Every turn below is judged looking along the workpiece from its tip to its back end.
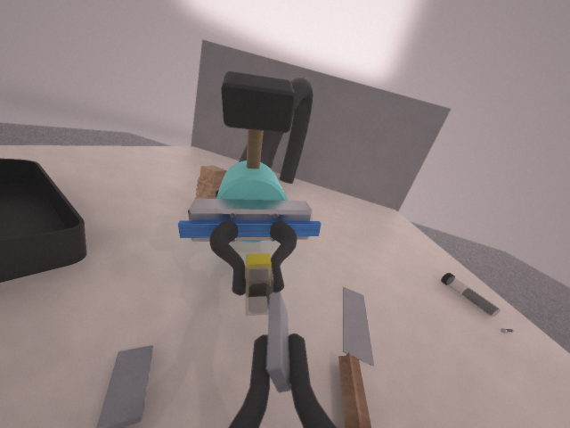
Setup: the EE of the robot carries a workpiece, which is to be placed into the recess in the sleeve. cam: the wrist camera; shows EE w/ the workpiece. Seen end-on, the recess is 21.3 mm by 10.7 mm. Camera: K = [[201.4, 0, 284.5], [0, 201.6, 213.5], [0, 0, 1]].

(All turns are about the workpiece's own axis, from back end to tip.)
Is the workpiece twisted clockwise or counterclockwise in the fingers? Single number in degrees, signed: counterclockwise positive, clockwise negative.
-13
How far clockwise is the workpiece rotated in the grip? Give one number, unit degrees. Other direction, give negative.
13
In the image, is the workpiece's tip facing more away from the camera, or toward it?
Away
